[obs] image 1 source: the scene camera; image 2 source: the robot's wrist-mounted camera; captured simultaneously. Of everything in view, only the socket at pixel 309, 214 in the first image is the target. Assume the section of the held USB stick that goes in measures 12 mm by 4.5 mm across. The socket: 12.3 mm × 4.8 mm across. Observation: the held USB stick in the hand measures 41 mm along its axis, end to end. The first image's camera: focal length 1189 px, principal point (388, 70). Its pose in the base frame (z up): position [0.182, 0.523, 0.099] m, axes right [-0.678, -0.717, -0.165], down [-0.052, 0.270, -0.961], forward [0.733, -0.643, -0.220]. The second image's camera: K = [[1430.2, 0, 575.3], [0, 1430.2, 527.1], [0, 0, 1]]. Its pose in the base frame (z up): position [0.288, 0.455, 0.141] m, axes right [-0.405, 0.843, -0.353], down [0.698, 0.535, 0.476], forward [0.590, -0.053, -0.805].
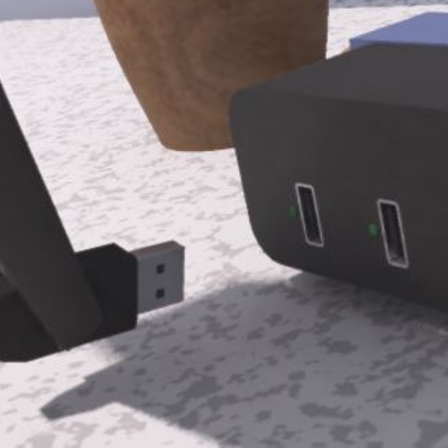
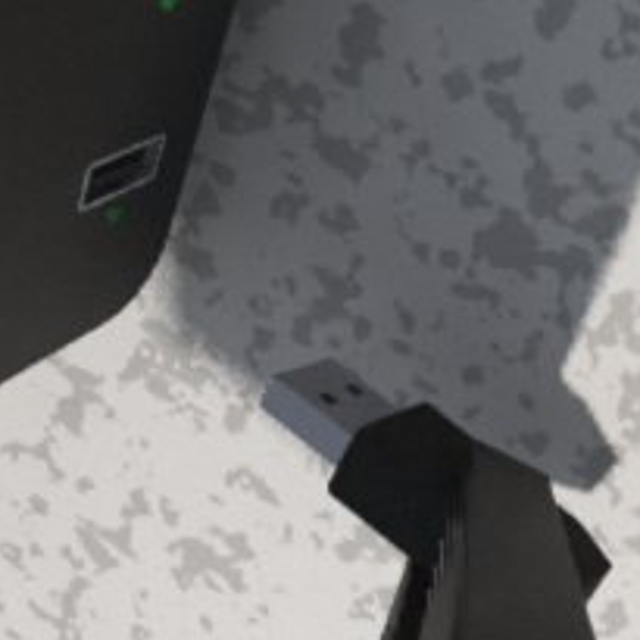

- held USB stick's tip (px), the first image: (179, 270)
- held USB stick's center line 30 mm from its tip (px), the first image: (39, 309)
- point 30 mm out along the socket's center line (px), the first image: (188, 270)
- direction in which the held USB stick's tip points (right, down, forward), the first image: [0.74, -0.13, 0.66]
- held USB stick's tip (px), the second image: (295, 380)
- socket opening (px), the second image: (122, 171)
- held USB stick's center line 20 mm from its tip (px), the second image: (430, 487)
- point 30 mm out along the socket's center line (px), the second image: (364, 323)
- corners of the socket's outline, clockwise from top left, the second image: (90, 168), (162, 136), (152, 174), (81, 208)
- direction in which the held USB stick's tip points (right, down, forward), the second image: [-0.78, -0.61, 0.16]
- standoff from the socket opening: 23 mm
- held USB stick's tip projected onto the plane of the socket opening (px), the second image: (123, 271)
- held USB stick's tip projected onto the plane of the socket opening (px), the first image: (269, 228)
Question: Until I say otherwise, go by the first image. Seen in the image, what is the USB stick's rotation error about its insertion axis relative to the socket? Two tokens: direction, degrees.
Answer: clockwise 10
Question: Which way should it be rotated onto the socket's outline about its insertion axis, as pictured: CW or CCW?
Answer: CCW
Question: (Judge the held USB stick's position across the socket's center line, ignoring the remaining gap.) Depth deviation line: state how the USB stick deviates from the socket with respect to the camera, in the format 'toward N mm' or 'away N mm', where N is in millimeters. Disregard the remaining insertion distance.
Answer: away 16 mm
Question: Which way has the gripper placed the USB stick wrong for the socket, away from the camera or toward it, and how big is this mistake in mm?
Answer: Away from the camera, 16 mm.
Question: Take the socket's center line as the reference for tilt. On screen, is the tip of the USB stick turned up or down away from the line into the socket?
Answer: down
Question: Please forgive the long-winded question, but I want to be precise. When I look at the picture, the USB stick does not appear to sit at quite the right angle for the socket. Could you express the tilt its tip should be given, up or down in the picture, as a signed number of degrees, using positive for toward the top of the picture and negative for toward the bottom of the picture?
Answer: +8°
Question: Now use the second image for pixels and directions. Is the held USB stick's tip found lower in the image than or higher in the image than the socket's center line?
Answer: lower
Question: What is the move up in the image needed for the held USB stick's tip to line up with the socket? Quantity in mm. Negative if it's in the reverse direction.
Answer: +9
